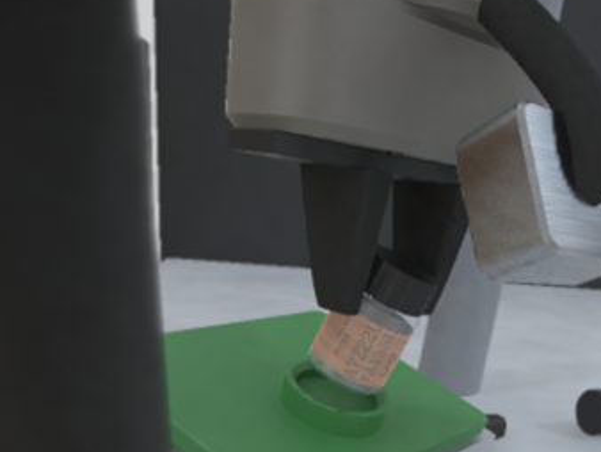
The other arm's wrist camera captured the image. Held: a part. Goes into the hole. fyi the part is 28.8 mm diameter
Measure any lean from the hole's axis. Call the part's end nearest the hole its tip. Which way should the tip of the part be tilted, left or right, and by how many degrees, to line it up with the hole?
Right, 9 degrees
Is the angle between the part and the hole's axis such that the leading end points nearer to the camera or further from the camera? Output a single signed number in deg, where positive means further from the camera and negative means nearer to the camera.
-5
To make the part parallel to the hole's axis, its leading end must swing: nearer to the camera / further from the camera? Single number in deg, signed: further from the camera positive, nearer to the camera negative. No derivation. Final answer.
+5
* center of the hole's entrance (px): (339, 385)
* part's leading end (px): (343, 374)
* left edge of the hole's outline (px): (298, 371)
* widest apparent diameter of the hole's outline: 85 px
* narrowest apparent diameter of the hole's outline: 36 px
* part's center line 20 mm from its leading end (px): (369, 326)
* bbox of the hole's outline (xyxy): [298, 363, 379, 408]
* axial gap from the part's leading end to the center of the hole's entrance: 4.8 mm
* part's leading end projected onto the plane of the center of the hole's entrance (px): (339, 386)
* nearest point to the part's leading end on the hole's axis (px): (343, 373)
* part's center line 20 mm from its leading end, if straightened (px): (360, 323)
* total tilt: 10°
